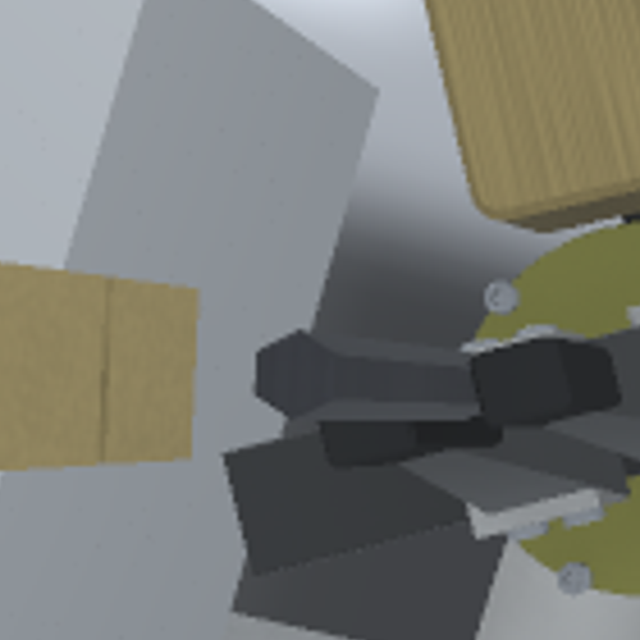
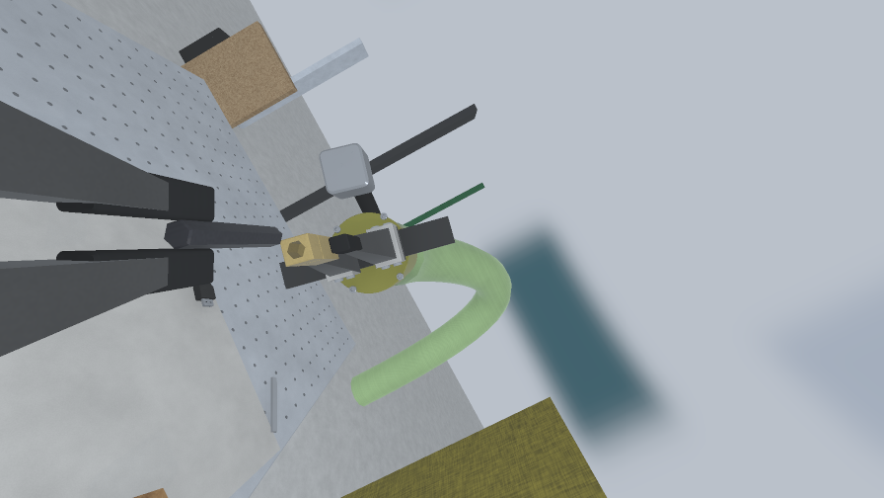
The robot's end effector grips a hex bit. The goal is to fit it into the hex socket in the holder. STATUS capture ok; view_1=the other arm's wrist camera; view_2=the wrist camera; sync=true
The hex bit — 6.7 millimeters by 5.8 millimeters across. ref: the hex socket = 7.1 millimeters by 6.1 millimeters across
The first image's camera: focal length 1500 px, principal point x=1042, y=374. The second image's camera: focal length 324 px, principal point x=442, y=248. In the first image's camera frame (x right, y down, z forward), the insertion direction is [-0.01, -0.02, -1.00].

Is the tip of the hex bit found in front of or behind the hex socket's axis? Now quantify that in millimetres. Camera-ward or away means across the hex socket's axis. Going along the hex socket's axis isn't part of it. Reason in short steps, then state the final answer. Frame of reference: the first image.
The first image: tip at x=293, y=374, hex socket at x=121, y=371
The second image: tip at x=273, y=236, hex socket at x=296, y=249
Let g be the gap along the axis, d the offset away from the first image's camera, and s the offset downward in the first image
s ≈ -0.2 mm
In the first image it looks 10.7 mm out along the axis: 0.53 g - 0.84 d = 10.7
In the second image it looks -3.8 mm across the axis (down is positive): 0.95 d + 0.32 s = -3.8
Solving: g = 14.0 mm, d = -3.9 mm
=> in front, 3.9 mm
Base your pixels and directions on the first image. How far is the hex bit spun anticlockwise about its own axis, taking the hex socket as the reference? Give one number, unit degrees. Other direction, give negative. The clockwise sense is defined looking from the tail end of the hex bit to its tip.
1
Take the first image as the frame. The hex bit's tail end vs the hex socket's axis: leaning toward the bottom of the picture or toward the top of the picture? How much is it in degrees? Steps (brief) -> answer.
Tip at x=293, y=374
30 mm back along its center line: x=441, y=384
If it were straight, that would be at x=457, y=381
The difference has a component of 3.8 px toward the bottom of the picture
At about 10.72 px/mm, that's 3.8 / 10.72 = 0.4 mm
Its tail end leans asin(0.4 / 30) = 1° that way, so its tip points toward the top of the picture
=> down, 1°
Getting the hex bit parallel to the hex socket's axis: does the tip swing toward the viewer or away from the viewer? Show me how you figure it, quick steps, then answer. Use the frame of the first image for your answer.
Tip at x=293, y=374
30 mm back along its center line: x=441, y=384
If it were straight, that would be at x=457, y=381
The difference has a component of 15.8 px away from the viewer
At about 10.65 px/mm, that's 15.8 / 10.65 = 1.5 mm
Its tail end leans asin(1.5 / 30) = 3° that way, so its tip points toward the viewer
=> away
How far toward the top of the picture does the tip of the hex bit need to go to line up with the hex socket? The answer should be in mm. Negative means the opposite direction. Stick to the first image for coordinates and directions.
-0.2
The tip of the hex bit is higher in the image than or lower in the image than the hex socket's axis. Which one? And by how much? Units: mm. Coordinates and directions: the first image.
higher, 0.2 mm
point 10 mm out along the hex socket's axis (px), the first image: x=210, y=374
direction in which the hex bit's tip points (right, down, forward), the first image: [0.04, -0.03, -1.00]
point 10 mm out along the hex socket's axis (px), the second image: x=282, y=249
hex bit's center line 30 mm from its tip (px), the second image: x=203, y=235
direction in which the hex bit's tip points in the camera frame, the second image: [0.03, -0.02, 1.00]
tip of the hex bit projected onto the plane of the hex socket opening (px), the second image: x=294, y=239
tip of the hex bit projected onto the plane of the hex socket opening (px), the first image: x=182, y=370
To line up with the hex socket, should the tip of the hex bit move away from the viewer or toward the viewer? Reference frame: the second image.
toward
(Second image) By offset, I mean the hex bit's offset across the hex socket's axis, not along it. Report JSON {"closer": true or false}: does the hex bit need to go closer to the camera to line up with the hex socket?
{"closer": true}
